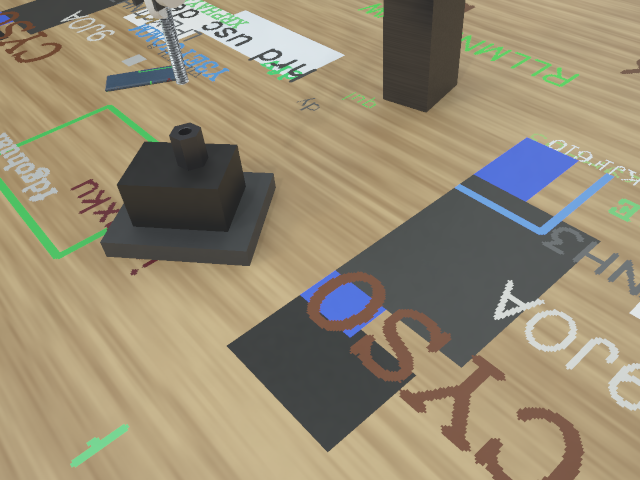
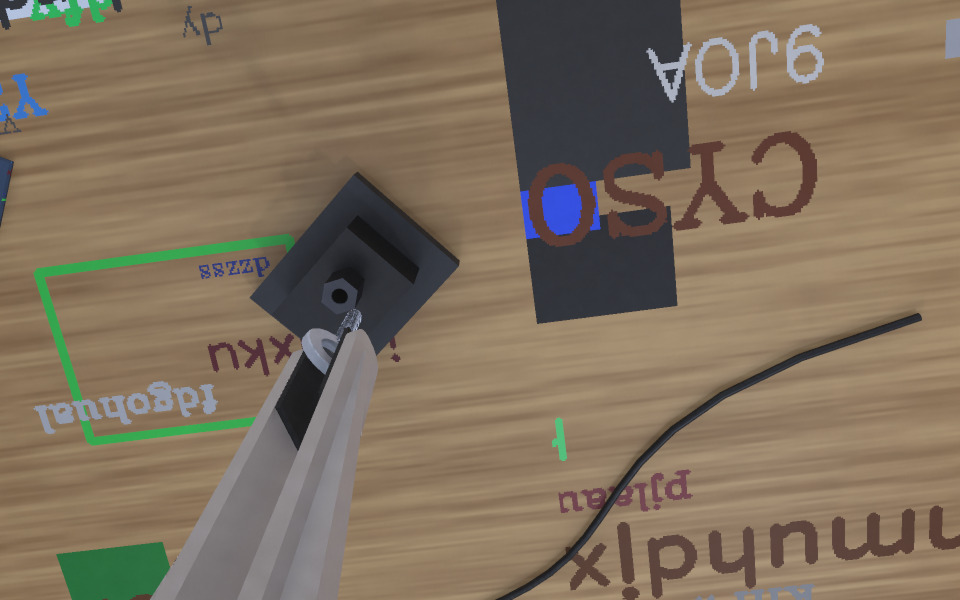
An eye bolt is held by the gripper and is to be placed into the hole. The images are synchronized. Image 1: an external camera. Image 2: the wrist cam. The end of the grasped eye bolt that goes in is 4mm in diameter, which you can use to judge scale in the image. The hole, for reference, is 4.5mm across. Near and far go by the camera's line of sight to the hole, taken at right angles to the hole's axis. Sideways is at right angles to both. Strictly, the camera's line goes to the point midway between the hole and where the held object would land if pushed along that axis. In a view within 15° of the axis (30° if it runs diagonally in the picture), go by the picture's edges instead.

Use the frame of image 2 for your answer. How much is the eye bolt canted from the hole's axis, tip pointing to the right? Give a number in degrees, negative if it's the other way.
0

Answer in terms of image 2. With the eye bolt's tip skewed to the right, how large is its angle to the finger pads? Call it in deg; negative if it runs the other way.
0

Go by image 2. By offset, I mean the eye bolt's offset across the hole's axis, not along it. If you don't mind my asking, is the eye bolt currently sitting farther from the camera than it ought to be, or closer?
closer

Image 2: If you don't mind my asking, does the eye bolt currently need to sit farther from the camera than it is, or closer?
farther
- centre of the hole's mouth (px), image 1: [185, 131]
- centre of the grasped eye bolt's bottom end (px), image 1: [182, 82]
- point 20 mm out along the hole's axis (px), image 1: [170, 78]
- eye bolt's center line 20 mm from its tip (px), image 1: [166, 18]
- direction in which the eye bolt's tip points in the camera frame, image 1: [0.07, 0.72, 0.69]
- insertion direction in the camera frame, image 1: [0.07, 0.72, 0.69]
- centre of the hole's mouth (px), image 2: [339, 296]
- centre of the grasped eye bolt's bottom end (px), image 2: [354, 316]
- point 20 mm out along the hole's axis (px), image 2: [325, 318]
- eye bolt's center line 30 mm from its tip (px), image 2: [332, 358]
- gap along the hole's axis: 22 mm
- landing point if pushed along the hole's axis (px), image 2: [367, 292]
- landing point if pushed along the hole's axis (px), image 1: [197, 140]
